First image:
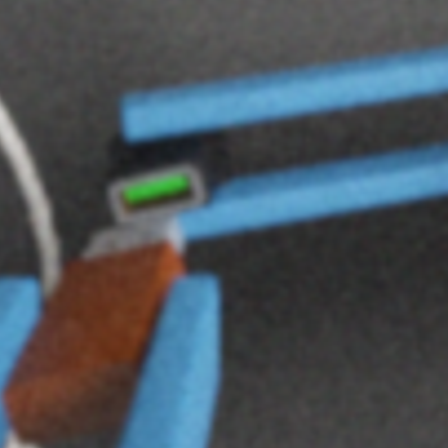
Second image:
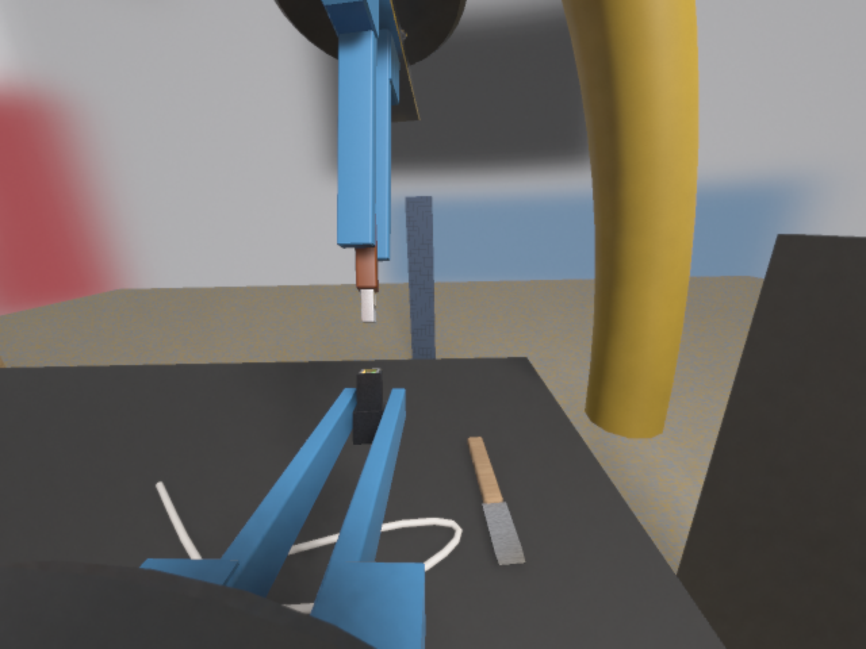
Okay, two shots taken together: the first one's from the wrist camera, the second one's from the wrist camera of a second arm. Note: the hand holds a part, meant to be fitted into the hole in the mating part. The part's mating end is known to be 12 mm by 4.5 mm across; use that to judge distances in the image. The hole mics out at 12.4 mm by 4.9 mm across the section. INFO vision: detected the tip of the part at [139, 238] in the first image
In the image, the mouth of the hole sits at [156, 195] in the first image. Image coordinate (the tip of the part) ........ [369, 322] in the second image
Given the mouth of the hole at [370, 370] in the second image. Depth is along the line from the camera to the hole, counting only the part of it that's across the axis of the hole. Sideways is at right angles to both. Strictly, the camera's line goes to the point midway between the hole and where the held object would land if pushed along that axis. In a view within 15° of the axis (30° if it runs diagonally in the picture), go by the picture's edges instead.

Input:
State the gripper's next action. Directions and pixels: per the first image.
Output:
It's lined up and straight, so push it straight in.
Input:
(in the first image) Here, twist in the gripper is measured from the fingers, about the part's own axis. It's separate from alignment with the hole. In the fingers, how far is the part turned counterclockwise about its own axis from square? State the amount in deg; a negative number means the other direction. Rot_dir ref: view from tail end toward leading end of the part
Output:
14
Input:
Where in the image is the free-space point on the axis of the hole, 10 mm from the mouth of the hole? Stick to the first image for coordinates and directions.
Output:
[147, 217]
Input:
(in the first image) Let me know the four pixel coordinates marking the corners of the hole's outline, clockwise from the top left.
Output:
[115, 190], [189, 171], [198, 199], [124, 217]
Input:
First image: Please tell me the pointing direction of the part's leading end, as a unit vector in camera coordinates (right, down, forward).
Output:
[0.01, -0.23, 0.97]
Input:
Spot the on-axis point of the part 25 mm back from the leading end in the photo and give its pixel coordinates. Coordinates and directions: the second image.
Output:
[367, 256]
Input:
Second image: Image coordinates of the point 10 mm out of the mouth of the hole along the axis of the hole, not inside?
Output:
[369, 344]
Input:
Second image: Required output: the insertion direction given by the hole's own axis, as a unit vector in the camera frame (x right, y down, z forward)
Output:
[0.03, 1.00, -0.03]
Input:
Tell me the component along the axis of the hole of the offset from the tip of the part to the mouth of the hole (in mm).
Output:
18.2 mm
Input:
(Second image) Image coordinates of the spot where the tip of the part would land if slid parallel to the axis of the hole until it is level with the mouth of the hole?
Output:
[370, 370]
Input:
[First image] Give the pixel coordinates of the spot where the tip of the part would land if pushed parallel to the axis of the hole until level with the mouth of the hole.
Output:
[156, 194]
